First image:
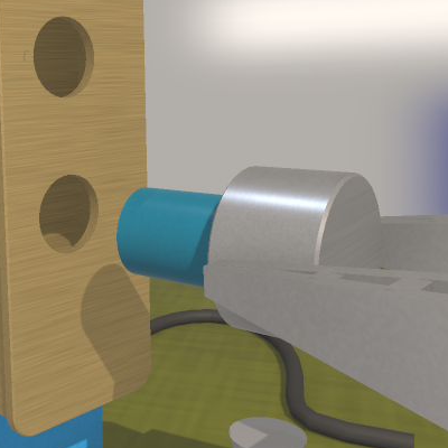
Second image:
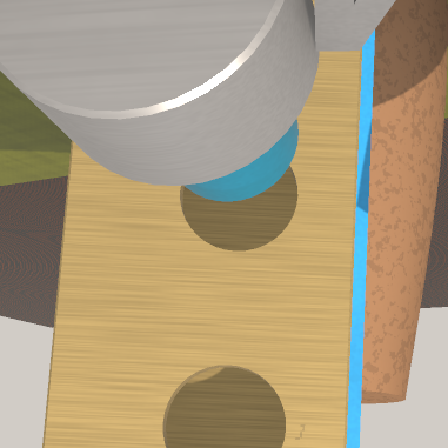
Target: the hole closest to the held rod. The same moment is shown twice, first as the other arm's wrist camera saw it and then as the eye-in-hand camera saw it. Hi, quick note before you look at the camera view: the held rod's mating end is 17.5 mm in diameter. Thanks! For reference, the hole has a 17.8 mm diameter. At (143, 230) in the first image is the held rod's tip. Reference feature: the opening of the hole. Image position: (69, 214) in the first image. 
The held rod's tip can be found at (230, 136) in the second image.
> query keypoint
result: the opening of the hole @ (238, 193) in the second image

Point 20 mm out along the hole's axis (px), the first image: (135, 225)
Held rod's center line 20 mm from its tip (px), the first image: (233, 244)
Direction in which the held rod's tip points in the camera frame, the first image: [-0.74, -0.05, 0.67]
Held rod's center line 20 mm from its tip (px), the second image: (190, 66)
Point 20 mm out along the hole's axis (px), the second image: (225, 147)
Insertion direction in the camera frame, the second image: [0.00, 0.18, 0.98]
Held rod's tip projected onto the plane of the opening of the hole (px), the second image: (245, 191)
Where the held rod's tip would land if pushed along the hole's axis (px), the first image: (66, 216)

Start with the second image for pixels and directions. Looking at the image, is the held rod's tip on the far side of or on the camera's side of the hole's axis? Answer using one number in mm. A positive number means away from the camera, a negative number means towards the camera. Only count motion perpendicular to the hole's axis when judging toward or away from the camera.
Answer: 0.1

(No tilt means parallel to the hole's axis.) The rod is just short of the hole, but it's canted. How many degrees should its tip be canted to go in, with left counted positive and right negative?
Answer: +7°

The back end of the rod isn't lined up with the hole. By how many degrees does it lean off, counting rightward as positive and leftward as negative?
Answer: -7°

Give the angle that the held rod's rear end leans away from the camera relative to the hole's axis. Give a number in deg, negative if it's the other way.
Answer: 3

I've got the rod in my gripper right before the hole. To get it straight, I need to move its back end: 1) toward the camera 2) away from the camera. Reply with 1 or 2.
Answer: 1
